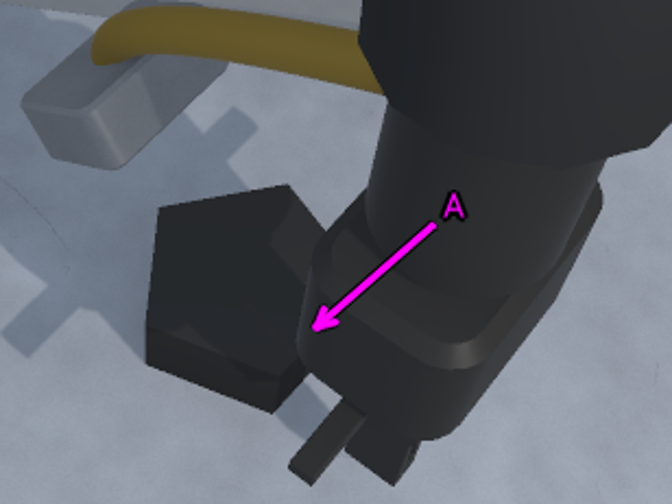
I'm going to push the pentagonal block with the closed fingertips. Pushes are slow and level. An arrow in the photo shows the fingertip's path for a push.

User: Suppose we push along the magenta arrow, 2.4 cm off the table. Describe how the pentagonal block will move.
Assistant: It slides, and turns clockwise by about 30° (seen from above).
